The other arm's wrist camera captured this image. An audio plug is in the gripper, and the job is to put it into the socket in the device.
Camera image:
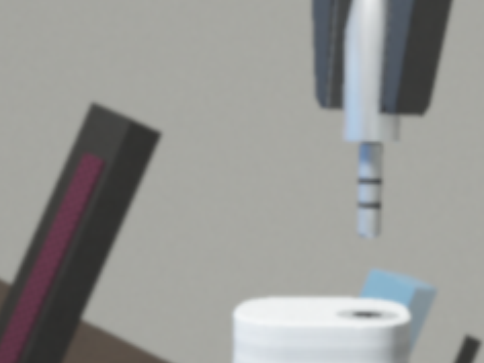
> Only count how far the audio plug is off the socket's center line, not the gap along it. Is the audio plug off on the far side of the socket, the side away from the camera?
Yes
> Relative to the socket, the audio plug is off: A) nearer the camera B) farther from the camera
B
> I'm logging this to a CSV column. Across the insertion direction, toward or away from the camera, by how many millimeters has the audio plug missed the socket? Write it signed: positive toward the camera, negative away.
-11.7
